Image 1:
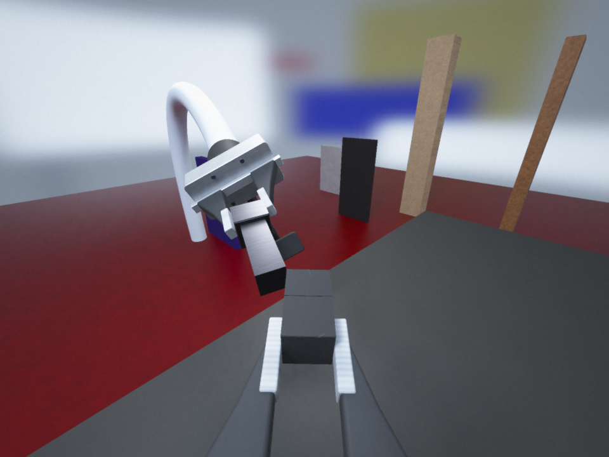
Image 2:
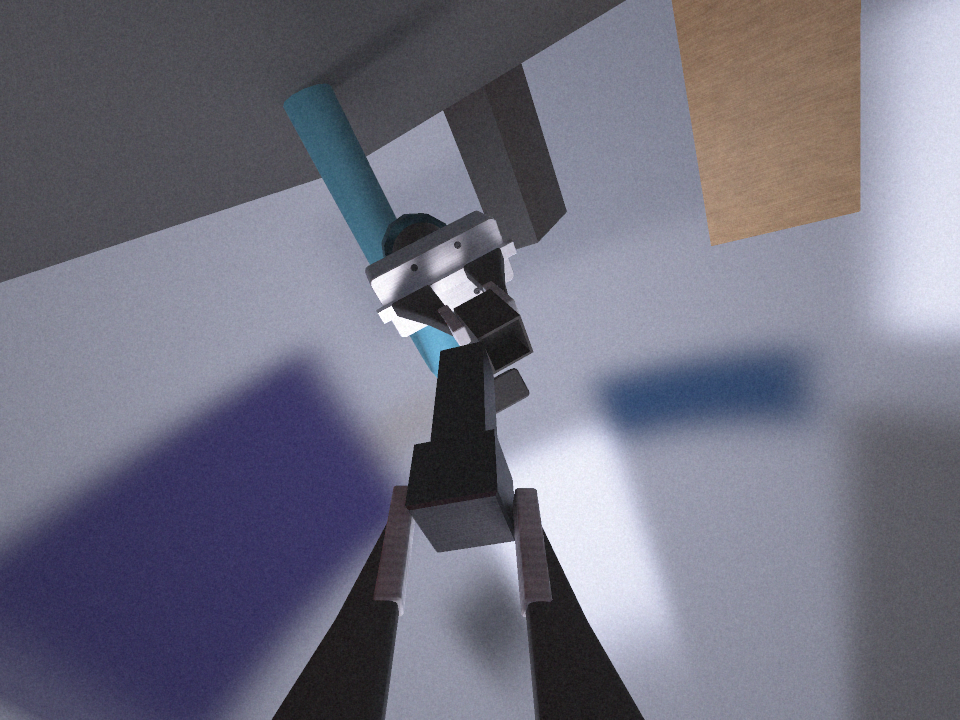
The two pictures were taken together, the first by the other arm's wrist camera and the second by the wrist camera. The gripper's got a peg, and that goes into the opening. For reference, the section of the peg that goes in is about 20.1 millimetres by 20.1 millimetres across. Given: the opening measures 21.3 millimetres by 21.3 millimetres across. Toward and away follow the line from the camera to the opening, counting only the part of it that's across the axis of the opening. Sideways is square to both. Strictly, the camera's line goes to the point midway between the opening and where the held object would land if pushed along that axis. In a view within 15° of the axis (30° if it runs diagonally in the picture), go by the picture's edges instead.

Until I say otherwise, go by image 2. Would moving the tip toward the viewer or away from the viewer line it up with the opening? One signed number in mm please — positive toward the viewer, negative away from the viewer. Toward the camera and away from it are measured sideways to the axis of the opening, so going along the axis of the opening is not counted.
-14
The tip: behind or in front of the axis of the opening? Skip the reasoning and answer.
In front
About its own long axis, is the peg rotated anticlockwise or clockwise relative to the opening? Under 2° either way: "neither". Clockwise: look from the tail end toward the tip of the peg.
Clockwise
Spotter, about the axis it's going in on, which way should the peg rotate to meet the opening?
Counterclockwise
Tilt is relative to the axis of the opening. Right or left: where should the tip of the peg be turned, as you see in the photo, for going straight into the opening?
left
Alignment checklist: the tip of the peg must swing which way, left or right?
left
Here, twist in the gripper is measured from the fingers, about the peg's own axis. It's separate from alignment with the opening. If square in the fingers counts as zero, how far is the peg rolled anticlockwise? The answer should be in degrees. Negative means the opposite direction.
18.2
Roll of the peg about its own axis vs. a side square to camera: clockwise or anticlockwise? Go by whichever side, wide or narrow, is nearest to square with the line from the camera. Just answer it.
Anticlockwise
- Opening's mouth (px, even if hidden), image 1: (307, 284)
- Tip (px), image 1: (272, 281)
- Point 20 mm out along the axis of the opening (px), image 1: (308, 261)
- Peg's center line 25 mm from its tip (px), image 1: (264, 257)
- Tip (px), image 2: (467, 362)
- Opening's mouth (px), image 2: (506, 345)
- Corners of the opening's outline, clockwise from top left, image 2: (481, 339), (518, 319), (530, 351), (495, 371)
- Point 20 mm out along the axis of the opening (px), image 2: (523, 364)
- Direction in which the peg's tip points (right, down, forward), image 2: [-0.02, -0.62, 0.79]
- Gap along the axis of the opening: 11 mm
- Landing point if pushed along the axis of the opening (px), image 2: (460, 352)
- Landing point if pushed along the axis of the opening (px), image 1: (270, 294)
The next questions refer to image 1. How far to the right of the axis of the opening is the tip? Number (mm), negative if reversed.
-22
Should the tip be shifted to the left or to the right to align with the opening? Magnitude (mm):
22 mm right
